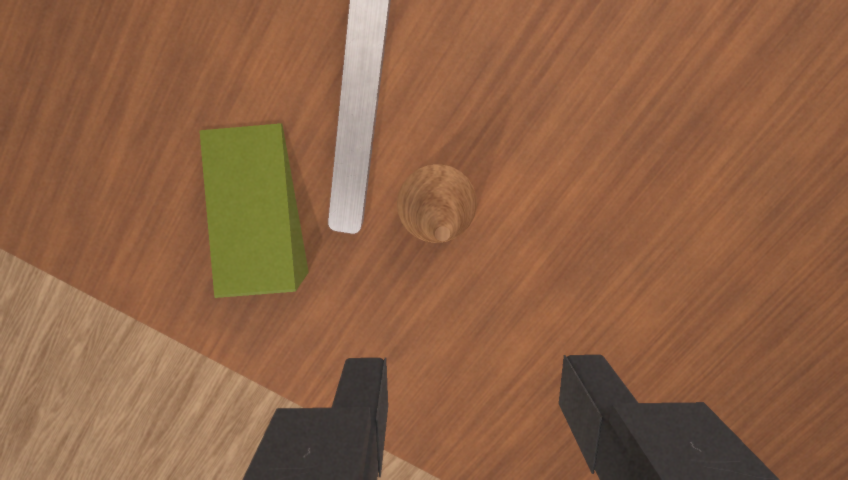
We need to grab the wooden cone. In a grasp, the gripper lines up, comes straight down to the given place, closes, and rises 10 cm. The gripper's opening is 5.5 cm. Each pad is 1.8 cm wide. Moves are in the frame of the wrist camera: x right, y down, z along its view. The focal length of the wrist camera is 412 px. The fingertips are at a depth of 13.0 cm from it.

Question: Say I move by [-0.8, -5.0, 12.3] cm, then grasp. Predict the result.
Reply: It's held firmly, and lifts cleanly.

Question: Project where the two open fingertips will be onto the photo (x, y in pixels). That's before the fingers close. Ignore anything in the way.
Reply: [392, 232] and [481, 231]

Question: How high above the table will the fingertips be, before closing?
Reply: 6.0 cm
